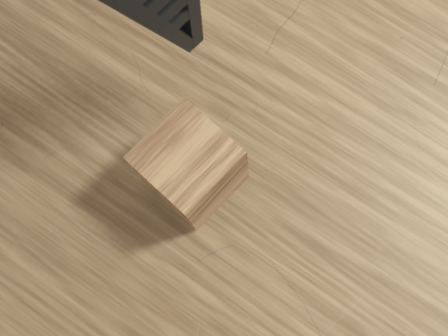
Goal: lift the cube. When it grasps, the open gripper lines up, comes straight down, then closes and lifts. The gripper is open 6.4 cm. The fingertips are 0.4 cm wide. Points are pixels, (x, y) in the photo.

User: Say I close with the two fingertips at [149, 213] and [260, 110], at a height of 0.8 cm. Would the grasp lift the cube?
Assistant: Yes.
